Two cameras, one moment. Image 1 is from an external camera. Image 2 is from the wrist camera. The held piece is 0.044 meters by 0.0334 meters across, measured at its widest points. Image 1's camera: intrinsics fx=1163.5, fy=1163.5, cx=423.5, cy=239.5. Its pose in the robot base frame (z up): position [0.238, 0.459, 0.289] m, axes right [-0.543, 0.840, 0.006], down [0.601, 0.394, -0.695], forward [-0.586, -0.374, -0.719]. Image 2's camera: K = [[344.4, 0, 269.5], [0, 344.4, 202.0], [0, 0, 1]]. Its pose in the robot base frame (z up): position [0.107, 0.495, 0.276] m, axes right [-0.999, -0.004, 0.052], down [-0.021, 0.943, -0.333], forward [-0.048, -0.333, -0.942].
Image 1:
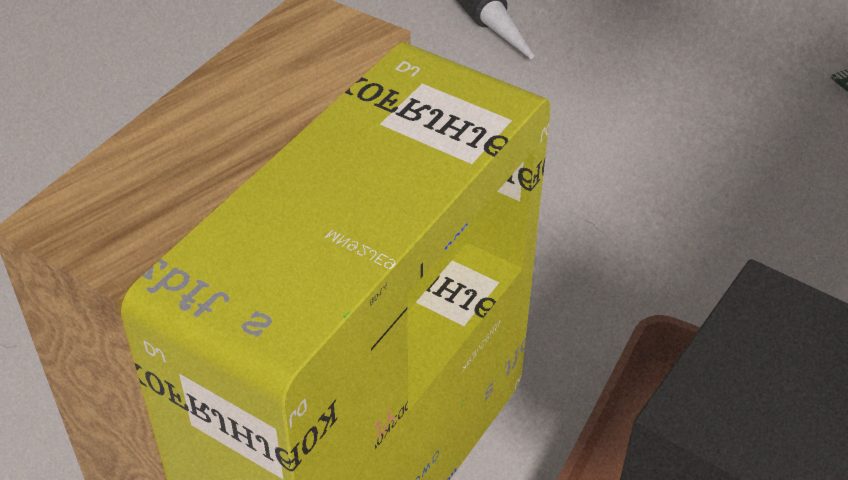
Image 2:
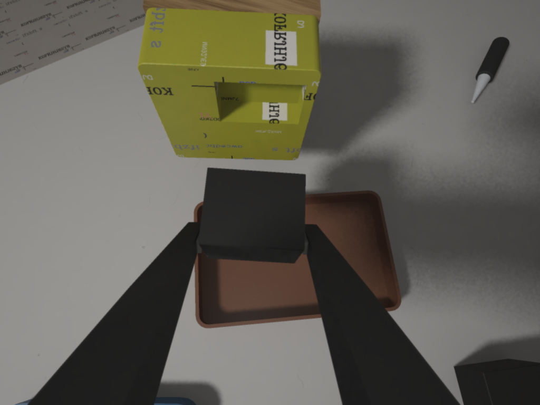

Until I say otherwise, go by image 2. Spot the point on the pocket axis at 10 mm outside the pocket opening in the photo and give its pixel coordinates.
[259, 121]
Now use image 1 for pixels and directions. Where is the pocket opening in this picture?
[471, 279]
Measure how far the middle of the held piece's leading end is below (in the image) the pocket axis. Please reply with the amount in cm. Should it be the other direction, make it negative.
0.24
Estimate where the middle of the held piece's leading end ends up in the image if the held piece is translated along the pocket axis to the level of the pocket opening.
[468, 291]
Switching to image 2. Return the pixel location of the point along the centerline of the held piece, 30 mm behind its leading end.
[252, 244]
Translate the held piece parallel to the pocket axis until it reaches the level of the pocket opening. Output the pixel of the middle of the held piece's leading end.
[257, 107]
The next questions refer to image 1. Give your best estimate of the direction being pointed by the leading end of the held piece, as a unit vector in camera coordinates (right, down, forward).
[-0.81, -0.42, 0.40]
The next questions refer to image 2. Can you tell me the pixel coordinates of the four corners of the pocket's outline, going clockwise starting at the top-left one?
[213, 81], [307, 85], [298, 124], [220, 121]
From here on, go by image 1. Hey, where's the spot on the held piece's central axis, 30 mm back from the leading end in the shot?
[837, 476]
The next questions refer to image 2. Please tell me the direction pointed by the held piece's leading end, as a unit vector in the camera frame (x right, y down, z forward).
[0.05, -0.94, 0.33]
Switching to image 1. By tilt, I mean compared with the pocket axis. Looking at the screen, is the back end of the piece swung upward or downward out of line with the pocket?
downward
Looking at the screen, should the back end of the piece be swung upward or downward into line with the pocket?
upward
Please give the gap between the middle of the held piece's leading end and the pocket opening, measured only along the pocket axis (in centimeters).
4.45 cm
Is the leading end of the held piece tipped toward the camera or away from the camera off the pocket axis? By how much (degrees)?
Away, 1.5°
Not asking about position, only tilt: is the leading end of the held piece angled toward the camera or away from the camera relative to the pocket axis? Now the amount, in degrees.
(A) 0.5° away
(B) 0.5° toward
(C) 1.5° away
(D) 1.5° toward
C
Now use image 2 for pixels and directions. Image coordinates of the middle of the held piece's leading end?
[256, 184]
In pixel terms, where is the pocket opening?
[260, 104]
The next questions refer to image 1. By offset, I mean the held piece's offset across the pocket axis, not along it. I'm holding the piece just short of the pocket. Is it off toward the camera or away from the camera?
It's off away from the camera.
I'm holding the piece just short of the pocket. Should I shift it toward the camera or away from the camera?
I should shift it toward the camera.
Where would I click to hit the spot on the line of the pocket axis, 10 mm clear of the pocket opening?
[516, 301]
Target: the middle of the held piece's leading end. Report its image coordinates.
[678, 392]
